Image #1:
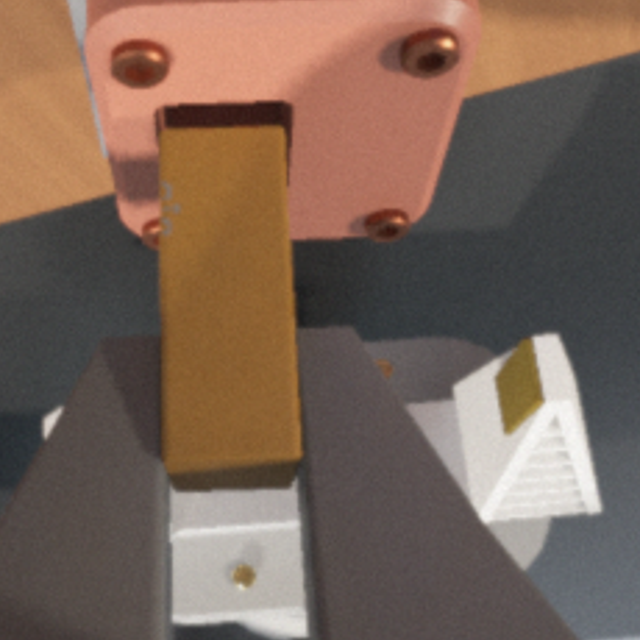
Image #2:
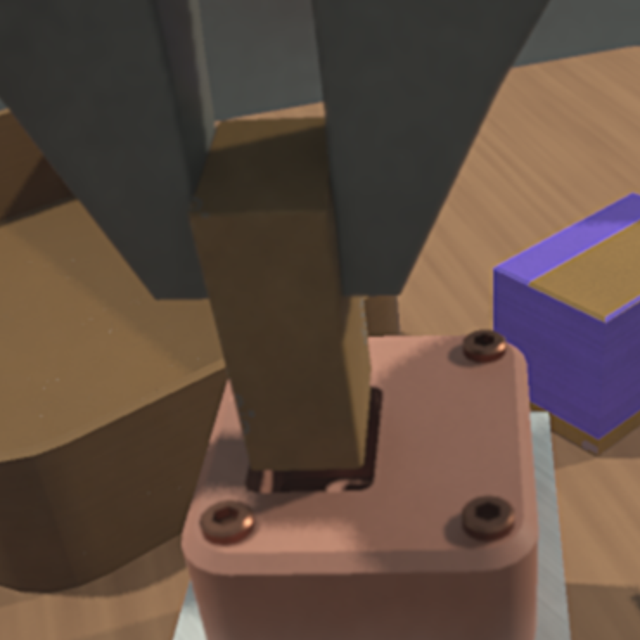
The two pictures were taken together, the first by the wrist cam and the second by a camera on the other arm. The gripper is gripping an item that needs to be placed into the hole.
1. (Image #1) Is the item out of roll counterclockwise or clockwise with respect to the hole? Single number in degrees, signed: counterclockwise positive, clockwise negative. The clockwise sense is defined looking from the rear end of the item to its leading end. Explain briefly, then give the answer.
Across its leading end, its midline runs from [165, 169] to [281, 166]
Matched to the hole, that would run from [165, 169] to [281, 166]
So it's rolled about 0°
Answer: 0
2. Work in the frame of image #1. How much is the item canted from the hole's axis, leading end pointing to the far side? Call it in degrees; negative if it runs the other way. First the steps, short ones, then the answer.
If it were straight, the item would be seen about 56° from end-on
It's seen about 62° from end-on
Its rear end leans 62 - 56 = 6° to the far side, so its leading end points to the near side
Answer: -6
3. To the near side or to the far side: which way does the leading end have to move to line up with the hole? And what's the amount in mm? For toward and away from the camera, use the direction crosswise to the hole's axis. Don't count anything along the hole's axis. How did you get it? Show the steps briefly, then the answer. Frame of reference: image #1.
Image #1: leading end at [223, 167], hole at [225, 156]
Image #2: leading end at [314, 416], hole at [317, 436]
Let g be the gap along the axis, d the offset away from image #1's camera, and s the offset to the right in image #1
s ≈ -0.3 mm
In image #1 it looks 1.2 mm out along the axis: 0.82 g + 0.57 d = 1.2
In image #2 it looks 2.5 mm out along the axis: 0.78 g - 0.61 d - 0.12 s = 2.5
Solving: g = 2.3 mm, d = -1.1 mm
Answer: 1.1 mm to the far side
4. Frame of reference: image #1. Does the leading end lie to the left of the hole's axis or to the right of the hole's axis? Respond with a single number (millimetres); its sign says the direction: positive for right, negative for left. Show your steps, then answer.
Leading end at [223, 167], hole at [225, 156]
Gap along the axis ≈ 2.2 mm
Pushed straight in, it lands at [222, 151]
Its miss has a component of 2.4 px left
Scale that way ≈ 8.85 px/mm
Offset = 2.4 / 8.85 = 0.3 mm
Answer: -0.3
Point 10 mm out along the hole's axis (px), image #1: [228, 233]
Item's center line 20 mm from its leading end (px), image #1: [228, 338]
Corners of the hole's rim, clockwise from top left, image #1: [152, 104], [294, 99], [287, 201], [166, 205]
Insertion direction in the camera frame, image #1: [-0.04, -0.90, 0.42]
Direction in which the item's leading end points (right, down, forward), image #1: [-0.03, -0.94, 0.33]
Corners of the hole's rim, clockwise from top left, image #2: [267, 388], [384, 385], [373, 491], [241, 493]
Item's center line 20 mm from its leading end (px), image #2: [289, 281]
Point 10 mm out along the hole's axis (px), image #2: [307, 368]
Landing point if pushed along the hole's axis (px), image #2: [316, 430]
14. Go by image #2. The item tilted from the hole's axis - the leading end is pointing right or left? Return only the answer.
Right
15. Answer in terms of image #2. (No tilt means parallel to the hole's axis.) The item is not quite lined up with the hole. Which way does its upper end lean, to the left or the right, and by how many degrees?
To the left, 2°
